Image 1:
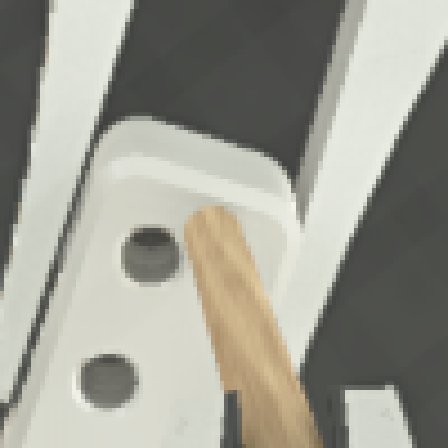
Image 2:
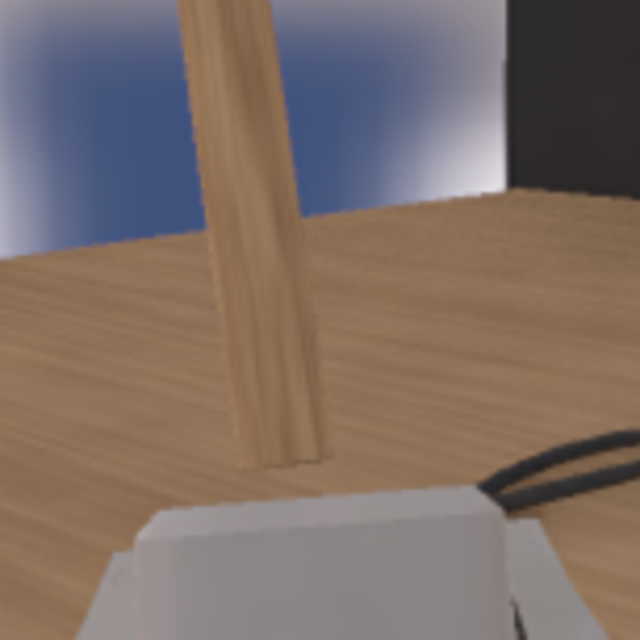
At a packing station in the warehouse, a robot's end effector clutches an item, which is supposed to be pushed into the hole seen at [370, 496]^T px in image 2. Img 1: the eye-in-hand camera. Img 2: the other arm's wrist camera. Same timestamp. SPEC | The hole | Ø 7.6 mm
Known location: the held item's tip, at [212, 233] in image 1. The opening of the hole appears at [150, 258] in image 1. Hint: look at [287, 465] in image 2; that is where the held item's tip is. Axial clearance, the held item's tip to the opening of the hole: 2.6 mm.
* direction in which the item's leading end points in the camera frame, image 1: [-0.15, -0.24, 0.96]
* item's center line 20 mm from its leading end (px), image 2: [251, 205]
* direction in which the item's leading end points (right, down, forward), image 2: [0.14, 0.98, -0.14]
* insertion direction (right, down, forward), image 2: [0.08, 0.98, -0.16]
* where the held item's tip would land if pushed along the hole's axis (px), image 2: [289, 500]
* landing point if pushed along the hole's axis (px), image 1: [212, 227]
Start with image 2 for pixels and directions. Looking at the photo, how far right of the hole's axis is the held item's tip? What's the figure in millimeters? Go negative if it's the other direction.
-6
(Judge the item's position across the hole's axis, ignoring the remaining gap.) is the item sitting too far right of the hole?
no
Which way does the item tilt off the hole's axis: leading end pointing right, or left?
right
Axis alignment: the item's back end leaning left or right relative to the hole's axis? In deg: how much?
left, 4°
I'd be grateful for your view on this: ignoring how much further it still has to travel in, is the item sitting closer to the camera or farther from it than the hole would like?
closer
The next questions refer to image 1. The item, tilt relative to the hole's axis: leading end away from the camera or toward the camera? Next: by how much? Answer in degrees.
0°
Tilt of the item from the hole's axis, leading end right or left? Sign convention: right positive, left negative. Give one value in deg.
-4
